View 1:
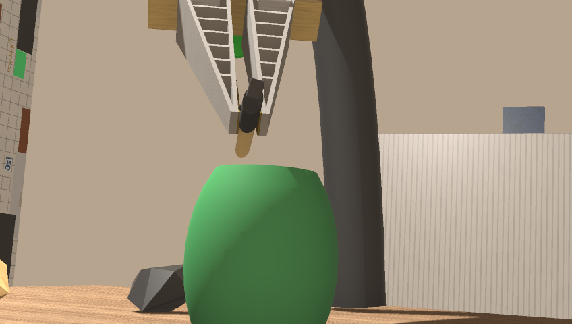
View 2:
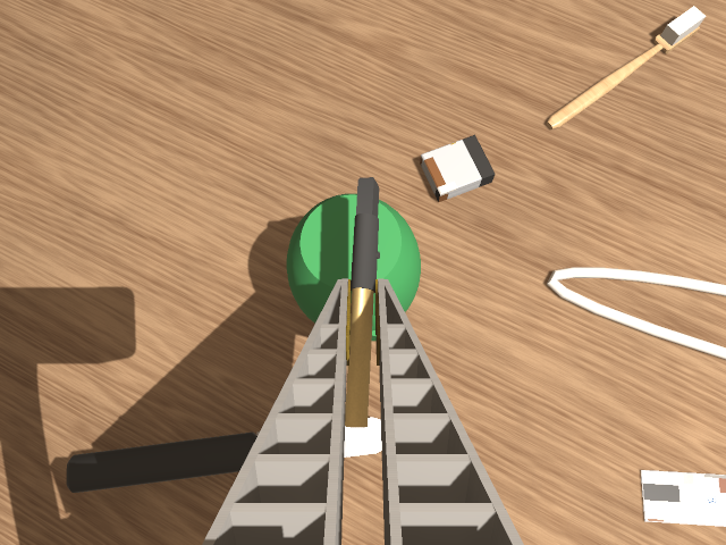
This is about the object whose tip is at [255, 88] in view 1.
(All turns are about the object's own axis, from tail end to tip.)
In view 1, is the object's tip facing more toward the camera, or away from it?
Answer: Toward
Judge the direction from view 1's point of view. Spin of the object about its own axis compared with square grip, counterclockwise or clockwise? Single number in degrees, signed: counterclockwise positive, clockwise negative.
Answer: -14
